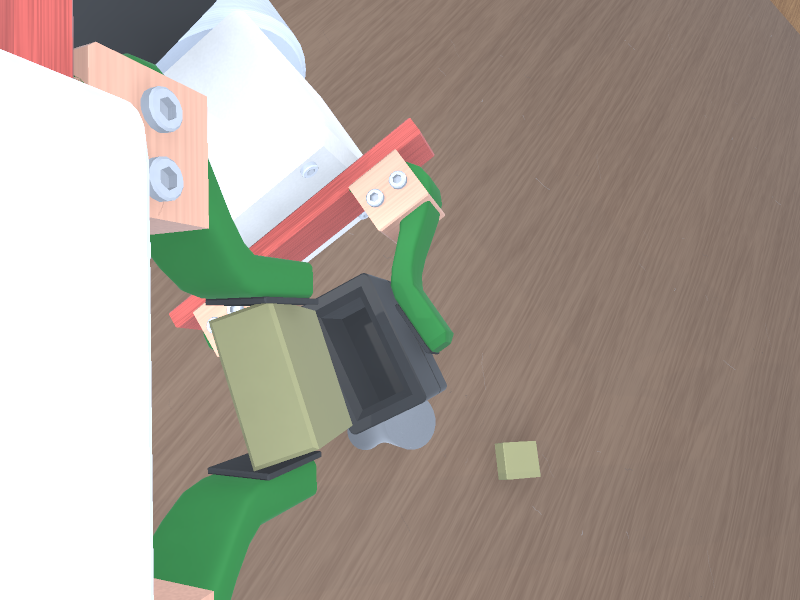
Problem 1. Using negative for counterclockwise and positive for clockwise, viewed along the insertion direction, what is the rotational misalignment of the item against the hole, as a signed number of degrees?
+7°
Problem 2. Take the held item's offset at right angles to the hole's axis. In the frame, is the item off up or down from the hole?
down
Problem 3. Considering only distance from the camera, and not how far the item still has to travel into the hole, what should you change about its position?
Move it closer to the camera
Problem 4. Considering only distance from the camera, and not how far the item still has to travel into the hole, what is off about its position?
It is too far from the camera
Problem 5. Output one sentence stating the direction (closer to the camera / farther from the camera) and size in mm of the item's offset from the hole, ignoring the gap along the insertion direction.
The item is 3 mm farther from the camera.
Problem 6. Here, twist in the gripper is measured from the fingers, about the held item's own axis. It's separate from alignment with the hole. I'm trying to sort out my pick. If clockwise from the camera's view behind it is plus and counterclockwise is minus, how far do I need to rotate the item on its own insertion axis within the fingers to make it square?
18°
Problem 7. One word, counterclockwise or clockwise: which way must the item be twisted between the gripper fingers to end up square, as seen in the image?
clockwise
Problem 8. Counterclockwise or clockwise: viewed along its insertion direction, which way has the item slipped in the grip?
It has slipped counterclockwise in the grip.
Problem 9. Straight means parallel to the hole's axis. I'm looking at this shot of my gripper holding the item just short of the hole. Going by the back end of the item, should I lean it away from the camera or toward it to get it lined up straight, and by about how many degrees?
Away from the camera, 9°
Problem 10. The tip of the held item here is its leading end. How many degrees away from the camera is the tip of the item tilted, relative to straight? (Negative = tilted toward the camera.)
9°
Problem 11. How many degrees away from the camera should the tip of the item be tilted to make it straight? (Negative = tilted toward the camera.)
-9°
